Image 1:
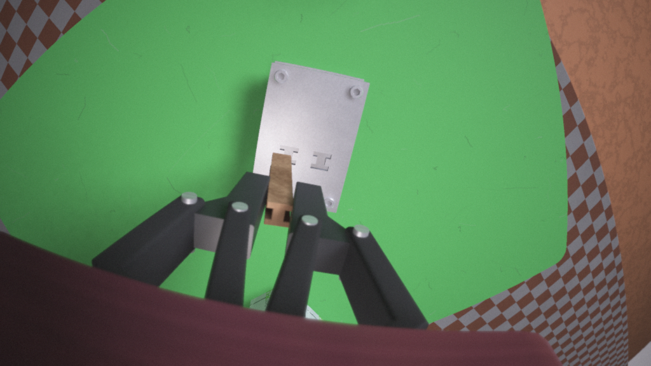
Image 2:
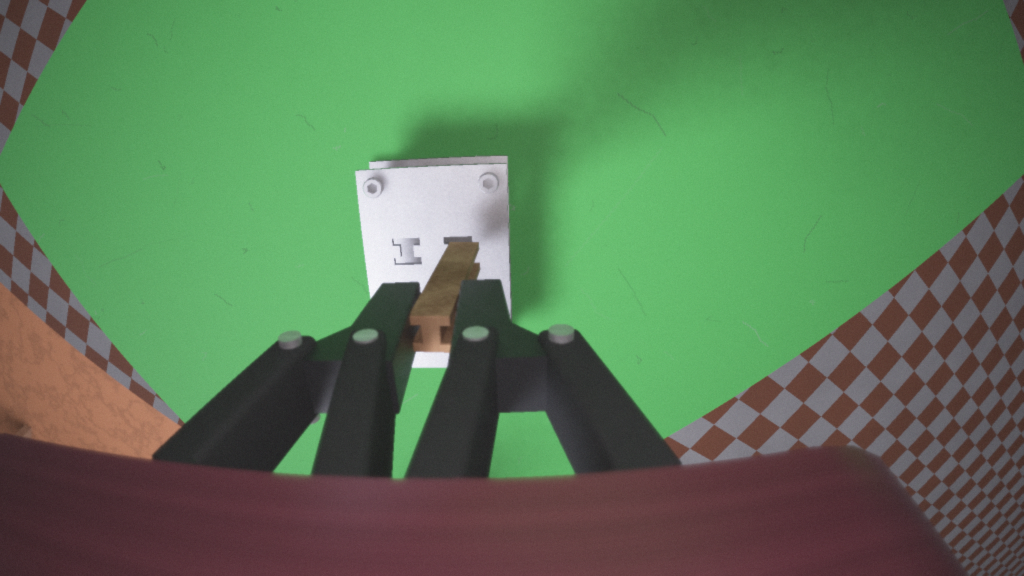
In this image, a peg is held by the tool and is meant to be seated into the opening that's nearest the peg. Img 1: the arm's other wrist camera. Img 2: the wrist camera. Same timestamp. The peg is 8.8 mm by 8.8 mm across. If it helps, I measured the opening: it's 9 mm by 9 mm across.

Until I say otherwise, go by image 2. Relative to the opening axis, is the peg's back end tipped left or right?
left
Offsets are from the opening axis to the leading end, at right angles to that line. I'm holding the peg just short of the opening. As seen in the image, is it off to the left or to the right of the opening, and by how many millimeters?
To the right, 2 mm
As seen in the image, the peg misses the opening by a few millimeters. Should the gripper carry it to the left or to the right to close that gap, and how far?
To the left, 2 mm
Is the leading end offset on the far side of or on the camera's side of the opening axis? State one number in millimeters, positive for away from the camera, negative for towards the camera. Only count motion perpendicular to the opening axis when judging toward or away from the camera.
-2
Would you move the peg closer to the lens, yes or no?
No
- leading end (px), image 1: [280, 162]
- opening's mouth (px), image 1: [288, 155]
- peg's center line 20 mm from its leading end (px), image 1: [279, 179]
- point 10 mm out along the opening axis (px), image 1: [286, 162]
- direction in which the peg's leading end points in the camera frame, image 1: [-0.11, -0.41, 0.91]
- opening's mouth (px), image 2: [458, 250]
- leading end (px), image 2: [465, 255]
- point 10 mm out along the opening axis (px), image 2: [454, 261]
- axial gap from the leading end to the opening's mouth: 9 mm
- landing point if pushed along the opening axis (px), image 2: [467, 246]
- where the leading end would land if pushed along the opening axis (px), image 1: [281, 156]
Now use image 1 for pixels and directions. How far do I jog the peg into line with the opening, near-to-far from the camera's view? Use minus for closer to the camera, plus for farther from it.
-1 mm
